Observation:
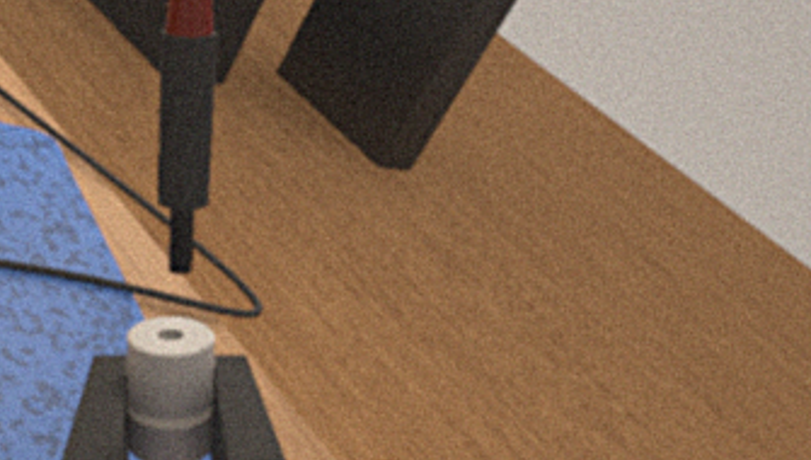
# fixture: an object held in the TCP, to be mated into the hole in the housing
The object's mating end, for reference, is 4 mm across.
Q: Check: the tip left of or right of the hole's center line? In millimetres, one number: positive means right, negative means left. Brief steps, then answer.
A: Tip at [180, 270], hole at [170, 334]
Gap along the axis ≈ 13.4 mm
Pushed straight in, it lands at [179, 345]
Its miss has a component of 8.9 px right
Scale that way ≈ 5.94 px/mm
Offset = 8.9 / 5.94 = 1.5 mm
=> +1.5

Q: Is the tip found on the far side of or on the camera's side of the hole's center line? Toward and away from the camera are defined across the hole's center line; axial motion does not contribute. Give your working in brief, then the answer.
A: Tip at [180, 270], hole at [170, 334]
Gap along the axis ≈ 13.4 mm
Pushed straight in, it lands at [179, 345]
Its miss has a component of 10.6 px towards the camera
Scale that way ≈ 2.66 px/mm
Offset = 10.6 / 2.66 = 4.0 mm
=> Camera's side

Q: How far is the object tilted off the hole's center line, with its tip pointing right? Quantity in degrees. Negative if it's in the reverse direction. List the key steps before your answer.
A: Tip at [180, 270]
30 mm back along its center line: [187, 80]
If it were straight, that would be at [182, 81]
The difference has a component of 5.0 px right
At about 6.8 px/mm, that's 5.0 / 6.8 = 0.7 mm
Its back end leans asin(0.7 / 30) = 1° that way, so its tip points left
=> -1

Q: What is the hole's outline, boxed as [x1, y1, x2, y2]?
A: [157, 328, 183, 340]

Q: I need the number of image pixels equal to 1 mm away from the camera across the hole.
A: 2.6

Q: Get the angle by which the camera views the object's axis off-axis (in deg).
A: 68 degrees
